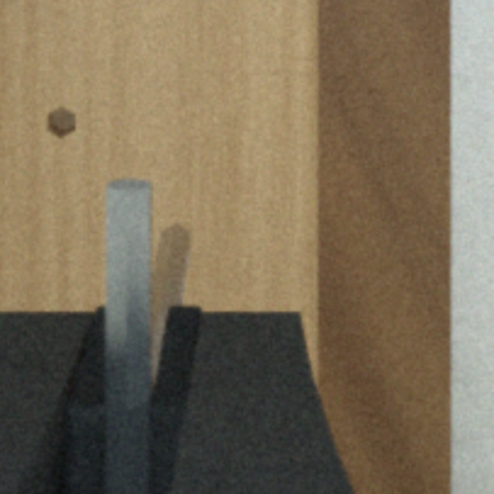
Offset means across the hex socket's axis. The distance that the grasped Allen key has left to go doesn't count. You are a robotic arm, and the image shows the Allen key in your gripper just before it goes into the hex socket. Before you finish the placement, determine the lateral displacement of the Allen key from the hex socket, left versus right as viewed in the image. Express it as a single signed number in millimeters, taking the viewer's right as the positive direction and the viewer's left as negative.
+14.9 mm
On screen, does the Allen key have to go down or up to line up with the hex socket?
Up
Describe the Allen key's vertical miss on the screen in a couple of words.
Too far down
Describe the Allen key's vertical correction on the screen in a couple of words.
Move it up
